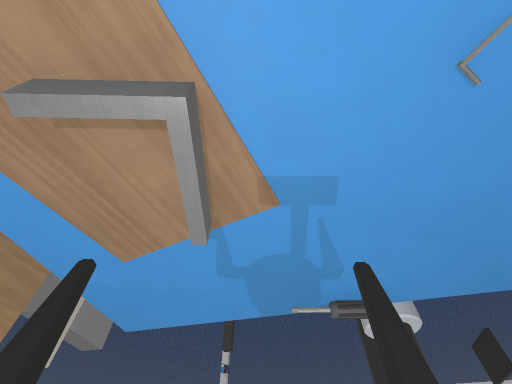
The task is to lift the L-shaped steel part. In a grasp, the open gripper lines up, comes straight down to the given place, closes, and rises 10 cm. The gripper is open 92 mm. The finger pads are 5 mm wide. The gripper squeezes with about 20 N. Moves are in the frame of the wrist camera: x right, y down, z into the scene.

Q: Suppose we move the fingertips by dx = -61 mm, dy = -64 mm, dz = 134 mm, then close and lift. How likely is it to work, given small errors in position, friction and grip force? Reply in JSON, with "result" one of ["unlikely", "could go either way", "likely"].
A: {"result": "likely"}

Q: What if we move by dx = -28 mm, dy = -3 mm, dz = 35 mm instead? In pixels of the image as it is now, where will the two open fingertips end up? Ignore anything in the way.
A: (80, 237) and (269, 239)

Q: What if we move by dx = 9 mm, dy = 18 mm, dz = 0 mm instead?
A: (121, 312) and (380, 315)

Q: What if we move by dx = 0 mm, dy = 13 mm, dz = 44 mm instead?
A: (147, 264) and (322, 266)
